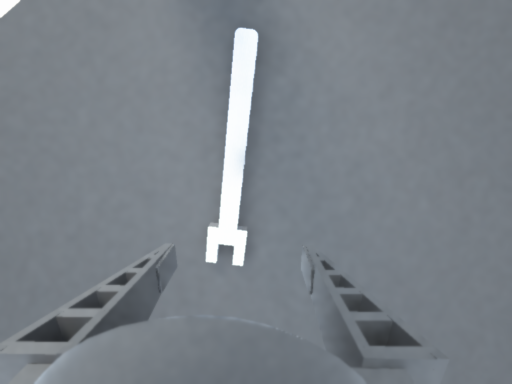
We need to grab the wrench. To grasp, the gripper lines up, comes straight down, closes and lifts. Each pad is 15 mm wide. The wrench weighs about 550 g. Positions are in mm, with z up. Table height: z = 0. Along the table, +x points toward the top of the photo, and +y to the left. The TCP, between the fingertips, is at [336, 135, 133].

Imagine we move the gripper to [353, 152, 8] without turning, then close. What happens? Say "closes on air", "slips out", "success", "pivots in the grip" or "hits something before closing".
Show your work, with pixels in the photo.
Open fingertips: [200, 176] and [264, 177]
Their height above the table: 8 mm
Way in: clear.
The fingers overlap it by 4 mm from their tips.
Width at the pads: 21 mm
Once gripped, the pads press on it about 5° from head-on.
Weight: about 550 g
Center of mass: [233, 174], 2 mm horizontally from the middle of where it's gripped
The pads can hold that.
Answer: success

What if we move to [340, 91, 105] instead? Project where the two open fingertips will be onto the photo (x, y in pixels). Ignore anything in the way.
[254, 227] and [357, 228]

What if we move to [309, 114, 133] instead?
[215, 295] and [332, 296]

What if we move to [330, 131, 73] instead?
[207, 220] and [290, 221]

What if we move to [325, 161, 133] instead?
[133, 272] and [254, 273]
